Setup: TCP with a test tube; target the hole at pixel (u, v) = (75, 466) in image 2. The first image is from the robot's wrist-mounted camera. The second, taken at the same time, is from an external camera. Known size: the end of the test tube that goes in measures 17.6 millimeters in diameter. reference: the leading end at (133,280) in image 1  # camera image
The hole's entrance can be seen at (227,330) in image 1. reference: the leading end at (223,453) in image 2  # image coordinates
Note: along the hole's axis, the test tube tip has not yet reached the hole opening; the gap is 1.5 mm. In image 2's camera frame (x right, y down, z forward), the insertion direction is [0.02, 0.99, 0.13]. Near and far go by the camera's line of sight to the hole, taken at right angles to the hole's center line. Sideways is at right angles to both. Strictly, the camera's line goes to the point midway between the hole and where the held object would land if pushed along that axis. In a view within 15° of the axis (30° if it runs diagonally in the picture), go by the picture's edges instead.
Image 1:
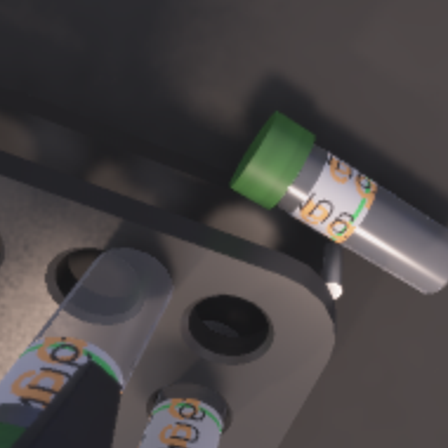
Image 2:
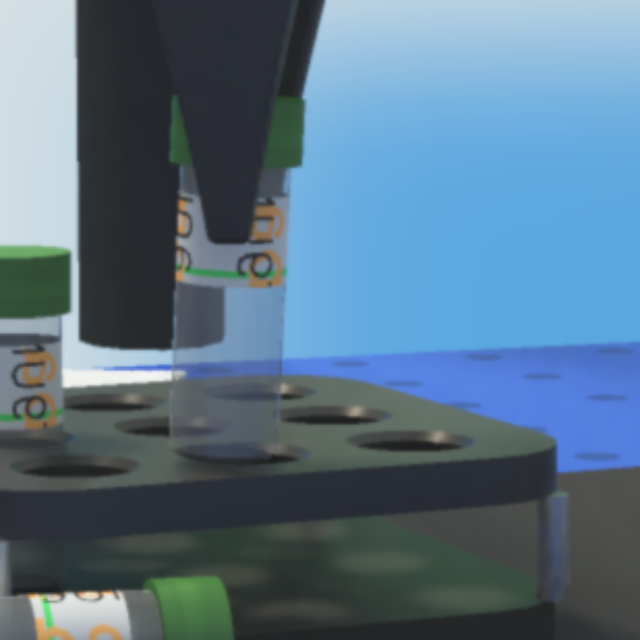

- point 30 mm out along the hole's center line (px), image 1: (194,443)
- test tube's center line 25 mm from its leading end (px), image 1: (80,362)
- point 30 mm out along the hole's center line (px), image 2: (73,282)
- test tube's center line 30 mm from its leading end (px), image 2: (231,270)
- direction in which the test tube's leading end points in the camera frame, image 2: [-0.02, 0.99, 0.15]
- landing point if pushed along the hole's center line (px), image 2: (223,462)
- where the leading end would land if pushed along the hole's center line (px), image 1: (135,276)
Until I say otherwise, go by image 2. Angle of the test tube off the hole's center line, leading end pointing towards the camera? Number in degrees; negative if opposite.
-1
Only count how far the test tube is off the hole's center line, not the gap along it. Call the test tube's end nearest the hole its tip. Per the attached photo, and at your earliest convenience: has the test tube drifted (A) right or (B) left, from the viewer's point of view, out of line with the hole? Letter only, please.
A
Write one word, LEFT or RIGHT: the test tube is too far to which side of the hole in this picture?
RIGHT
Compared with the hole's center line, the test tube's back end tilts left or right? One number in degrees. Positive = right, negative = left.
3
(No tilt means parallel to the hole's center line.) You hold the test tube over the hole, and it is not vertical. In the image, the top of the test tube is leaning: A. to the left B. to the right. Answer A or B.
B
